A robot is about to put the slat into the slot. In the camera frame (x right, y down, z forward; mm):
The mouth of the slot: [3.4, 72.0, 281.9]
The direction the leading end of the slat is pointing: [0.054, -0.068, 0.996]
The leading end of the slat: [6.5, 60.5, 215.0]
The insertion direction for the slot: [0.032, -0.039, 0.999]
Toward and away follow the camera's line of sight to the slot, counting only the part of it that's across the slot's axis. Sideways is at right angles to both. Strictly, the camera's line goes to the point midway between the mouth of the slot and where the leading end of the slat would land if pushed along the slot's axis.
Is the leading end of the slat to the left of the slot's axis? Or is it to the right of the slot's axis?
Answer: Right

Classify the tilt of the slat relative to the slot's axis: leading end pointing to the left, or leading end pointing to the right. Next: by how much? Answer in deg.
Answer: Right, 1.2°

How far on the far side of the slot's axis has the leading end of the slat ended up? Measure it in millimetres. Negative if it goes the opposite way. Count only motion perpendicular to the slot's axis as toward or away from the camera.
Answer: -14

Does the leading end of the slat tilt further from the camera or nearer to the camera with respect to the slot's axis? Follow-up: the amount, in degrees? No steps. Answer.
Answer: Nearer, 1.7°
